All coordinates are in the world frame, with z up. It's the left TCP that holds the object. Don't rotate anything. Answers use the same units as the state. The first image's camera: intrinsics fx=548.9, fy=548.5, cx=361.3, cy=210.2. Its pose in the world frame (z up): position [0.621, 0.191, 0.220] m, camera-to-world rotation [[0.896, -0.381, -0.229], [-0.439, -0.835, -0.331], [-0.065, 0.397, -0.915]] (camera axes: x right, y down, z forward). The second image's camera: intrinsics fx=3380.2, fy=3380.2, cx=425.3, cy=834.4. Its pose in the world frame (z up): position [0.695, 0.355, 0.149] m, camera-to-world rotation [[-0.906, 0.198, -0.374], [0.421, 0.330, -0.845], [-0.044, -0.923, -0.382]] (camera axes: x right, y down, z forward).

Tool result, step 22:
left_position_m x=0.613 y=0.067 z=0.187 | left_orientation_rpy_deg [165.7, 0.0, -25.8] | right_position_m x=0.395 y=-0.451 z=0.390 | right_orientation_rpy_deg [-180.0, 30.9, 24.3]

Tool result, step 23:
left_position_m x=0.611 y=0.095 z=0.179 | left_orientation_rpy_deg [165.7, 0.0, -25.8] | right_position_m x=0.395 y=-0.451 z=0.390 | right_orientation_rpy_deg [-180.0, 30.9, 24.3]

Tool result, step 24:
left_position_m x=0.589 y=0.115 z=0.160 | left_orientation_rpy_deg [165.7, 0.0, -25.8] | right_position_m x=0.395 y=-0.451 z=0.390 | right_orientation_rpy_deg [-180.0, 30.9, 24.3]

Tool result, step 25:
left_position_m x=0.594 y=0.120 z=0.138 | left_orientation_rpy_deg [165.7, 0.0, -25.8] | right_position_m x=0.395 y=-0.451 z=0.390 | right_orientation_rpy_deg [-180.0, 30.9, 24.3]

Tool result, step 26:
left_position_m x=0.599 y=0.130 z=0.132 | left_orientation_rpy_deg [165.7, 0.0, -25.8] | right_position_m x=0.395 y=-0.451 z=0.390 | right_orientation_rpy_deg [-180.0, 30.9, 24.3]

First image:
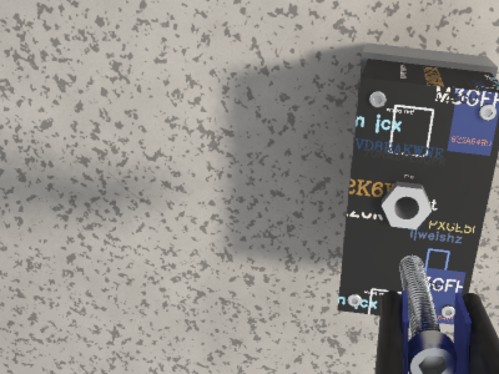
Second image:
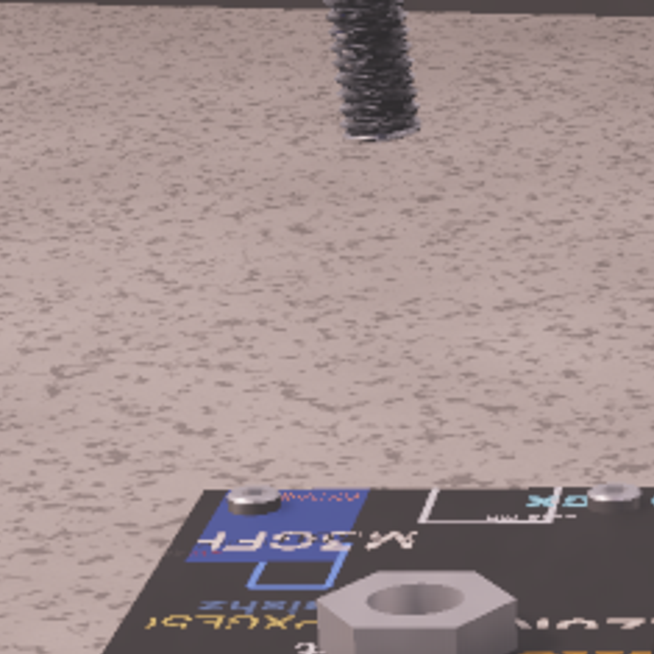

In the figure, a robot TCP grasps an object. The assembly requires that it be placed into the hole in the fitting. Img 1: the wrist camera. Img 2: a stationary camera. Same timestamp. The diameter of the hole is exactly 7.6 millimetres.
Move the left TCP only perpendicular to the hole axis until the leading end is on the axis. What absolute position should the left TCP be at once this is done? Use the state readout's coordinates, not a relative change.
x=0.598 y=0.130 z=0.132
